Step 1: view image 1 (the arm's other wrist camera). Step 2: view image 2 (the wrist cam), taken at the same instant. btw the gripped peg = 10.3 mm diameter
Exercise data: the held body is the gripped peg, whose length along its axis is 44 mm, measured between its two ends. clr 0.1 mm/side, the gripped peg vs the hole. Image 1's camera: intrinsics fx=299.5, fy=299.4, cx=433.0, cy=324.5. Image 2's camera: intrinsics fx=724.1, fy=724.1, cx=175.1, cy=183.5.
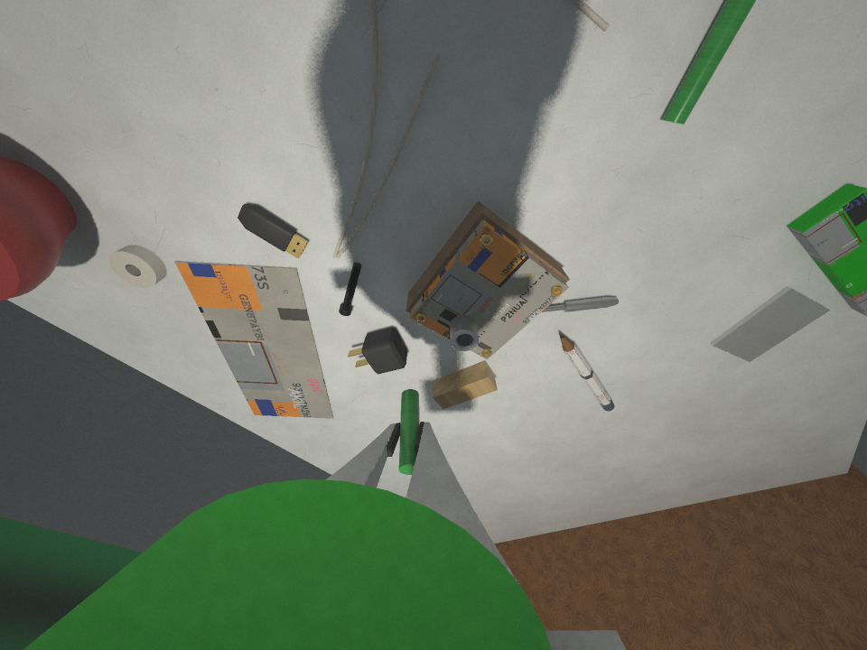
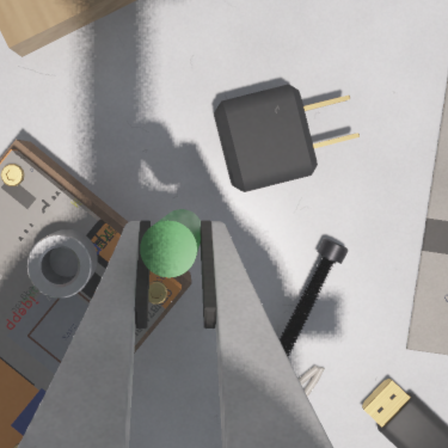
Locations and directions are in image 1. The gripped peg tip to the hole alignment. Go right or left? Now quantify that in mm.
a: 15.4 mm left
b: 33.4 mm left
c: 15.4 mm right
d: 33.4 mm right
d

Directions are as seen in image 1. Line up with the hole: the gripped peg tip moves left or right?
right

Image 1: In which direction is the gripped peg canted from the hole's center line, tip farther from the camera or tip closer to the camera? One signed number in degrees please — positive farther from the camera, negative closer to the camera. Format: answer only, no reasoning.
-0.5

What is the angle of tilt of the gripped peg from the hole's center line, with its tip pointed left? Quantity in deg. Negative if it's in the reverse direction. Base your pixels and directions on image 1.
+3.7

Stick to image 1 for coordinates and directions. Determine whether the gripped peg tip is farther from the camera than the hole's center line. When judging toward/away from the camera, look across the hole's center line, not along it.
yes
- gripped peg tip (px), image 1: [410, 394]
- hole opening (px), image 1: [464, 341]
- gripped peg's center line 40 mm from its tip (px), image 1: [409, 462]
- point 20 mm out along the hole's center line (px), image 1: [467, 364]
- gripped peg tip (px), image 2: [181, 230]
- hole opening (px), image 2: [59, 266]
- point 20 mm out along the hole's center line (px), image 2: [46, 277]
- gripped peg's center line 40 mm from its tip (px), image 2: [169, 247]
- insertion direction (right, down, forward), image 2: [0.00, -0.03, 1.00]
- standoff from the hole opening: 29.8 mm
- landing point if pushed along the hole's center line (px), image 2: [180, 220]
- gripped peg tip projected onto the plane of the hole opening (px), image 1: [413, 358]

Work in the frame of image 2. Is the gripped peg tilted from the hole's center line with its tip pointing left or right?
right

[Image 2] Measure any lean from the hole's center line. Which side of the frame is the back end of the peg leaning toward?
Left
